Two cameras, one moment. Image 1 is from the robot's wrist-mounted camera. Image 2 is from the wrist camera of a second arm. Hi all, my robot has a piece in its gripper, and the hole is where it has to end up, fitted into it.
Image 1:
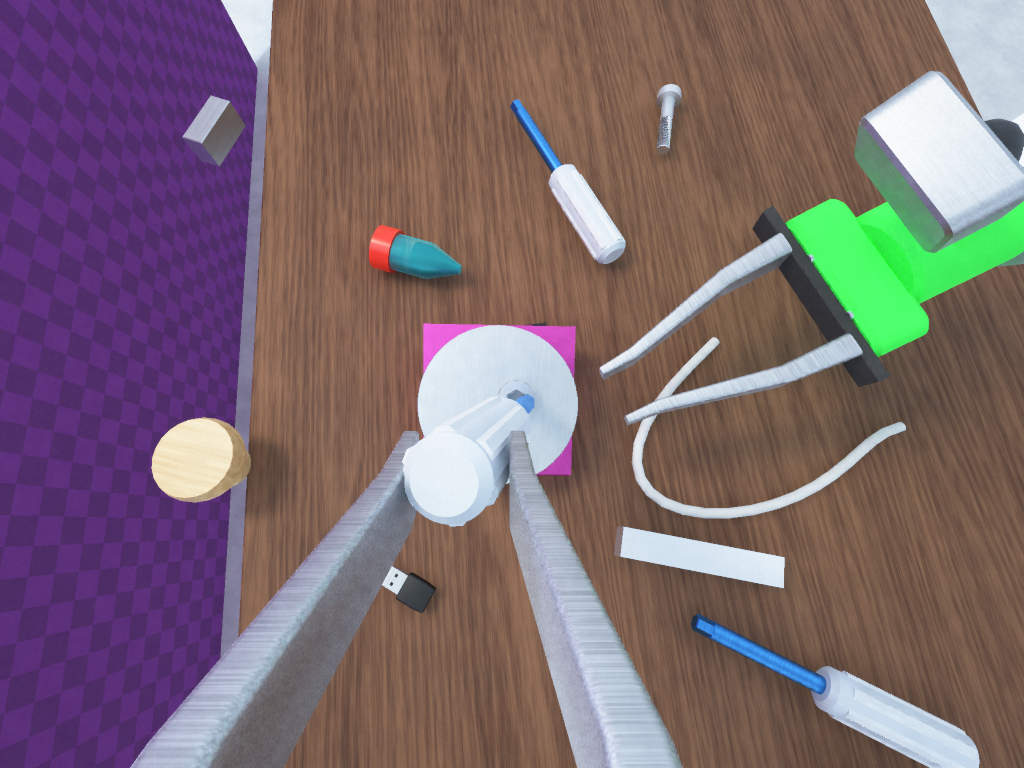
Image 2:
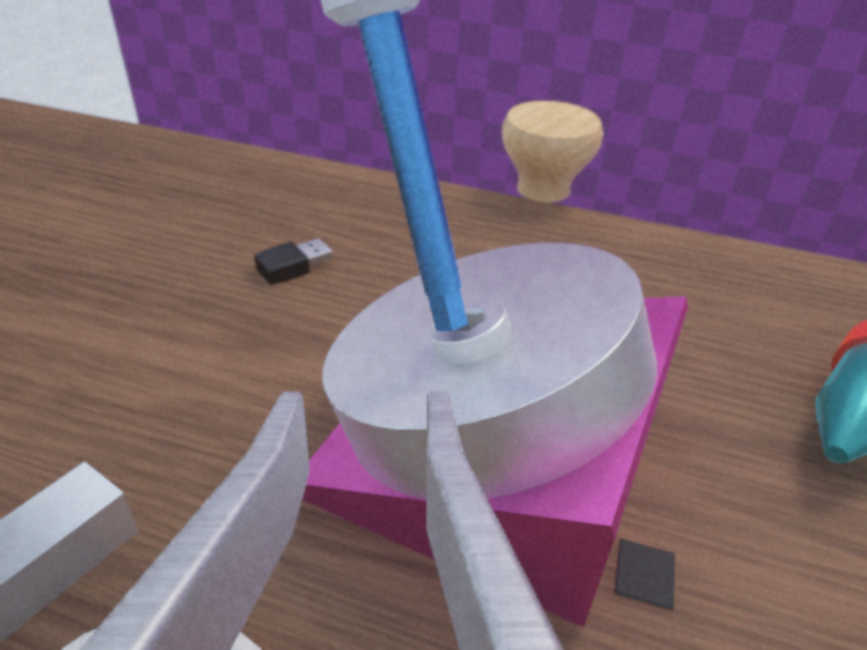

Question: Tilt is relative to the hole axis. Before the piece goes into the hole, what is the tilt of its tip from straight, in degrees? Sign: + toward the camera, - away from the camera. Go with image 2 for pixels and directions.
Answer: +8°
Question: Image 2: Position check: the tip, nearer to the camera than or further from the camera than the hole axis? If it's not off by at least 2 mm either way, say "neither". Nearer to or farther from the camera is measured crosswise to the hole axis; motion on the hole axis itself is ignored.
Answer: nearer
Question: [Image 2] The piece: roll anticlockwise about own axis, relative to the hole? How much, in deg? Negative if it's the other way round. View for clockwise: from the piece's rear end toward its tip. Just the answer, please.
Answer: +1
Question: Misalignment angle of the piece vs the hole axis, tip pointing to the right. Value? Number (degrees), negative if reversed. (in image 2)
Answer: -6
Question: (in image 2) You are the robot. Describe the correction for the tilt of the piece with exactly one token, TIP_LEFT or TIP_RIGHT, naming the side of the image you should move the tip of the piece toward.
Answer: TIP_RIGHT
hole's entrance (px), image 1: (516, 400)
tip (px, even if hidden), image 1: (527, 402)
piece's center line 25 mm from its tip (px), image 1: (521, 408)
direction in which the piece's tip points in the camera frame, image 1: [0.16, -0.08, 0.98]
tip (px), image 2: (451, 325)
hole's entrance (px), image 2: (466, 319)
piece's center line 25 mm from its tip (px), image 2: (429, 232)
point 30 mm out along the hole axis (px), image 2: (430, 217)
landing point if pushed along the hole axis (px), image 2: (454, 332)
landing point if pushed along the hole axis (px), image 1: (527, 401)
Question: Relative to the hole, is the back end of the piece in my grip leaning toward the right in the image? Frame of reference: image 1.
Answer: No
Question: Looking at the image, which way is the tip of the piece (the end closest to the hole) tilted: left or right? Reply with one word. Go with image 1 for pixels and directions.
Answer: right
